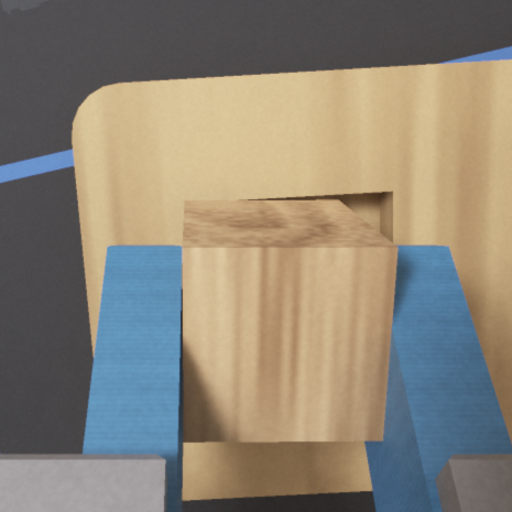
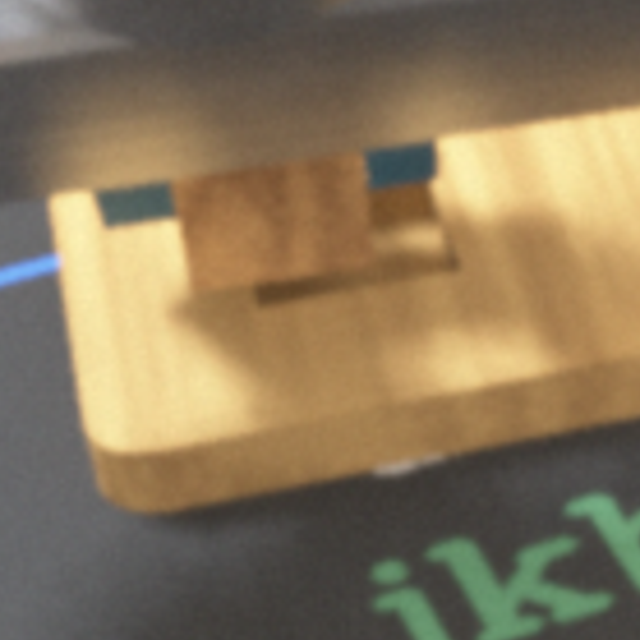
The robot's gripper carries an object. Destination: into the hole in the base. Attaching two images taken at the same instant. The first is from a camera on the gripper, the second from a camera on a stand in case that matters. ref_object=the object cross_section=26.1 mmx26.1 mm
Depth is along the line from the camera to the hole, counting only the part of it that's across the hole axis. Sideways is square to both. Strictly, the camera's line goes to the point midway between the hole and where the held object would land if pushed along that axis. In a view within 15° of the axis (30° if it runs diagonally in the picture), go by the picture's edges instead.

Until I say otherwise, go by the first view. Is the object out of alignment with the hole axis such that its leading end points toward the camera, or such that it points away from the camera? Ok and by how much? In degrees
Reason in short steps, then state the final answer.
If it were straight, the object would be seen about 15° from end-on
It's seen about 17° from end-on
Its rear end leans 17 - 15 = 2° away from the camera, so its leading end points toward the camera
=> Toward, 2°
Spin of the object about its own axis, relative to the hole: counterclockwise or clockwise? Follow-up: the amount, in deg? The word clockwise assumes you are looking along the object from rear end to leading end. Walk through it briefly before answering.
Across its leading end, its midline runs from (185, 274) to (334, 274)
Matched to the hole, that would run from (185, 278) to (334, 269)
So it's rolled about 3° clockwise
=> Clockwise, 3°
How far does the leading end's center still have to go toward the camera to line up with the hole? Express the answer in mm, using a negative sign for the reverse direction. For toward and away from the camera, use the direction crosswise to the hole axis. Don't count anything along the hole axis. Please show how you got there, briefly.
The first view: leading end at (260, 274), hole at (311, 276)
The second view: leading end at (277, 227), hole at (345, 234)
Let g be the gap along the axis, d the offset away from the first view's camera, and s the offset to the right in the first view
s ≈ -7.9 mm
In the first view it looks -5.0 mm out along the axis: 0.3 g + 0.95 d + 0.11 s = -5.0
In the second view it looks 2.5 mm out along the axis: 0.84 g - 0.49 d + 0.25 s = 2.5
Solving: g = 2.4 mm, d = -5.1 mm
=> -5.1
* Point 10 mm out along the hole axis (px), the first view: (321, 292)
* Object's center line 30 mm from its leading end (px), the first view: (283, 338)
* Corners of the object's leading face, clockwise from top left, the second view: (179, 189), (359, 164), (377, 266), (190, 293)
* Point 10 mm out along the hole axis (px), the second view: (335, 177)
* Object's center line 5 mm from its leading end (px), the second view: (272, 199)
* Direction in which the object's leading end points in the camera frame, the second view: [0.00, 0.80, 0.61]
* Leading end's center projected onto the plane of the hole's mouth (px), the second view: (279, 240)
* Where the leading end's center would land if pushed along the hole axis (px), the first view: (258, 271)
